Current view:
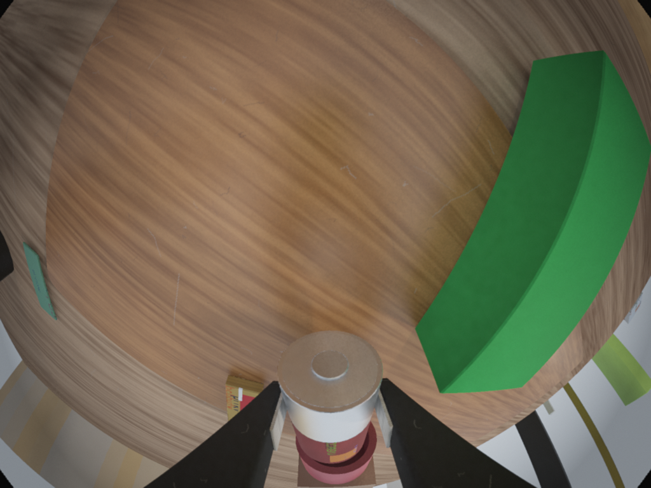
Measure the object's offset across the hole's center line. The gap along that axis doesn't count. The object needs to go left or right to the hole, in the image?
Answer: Right
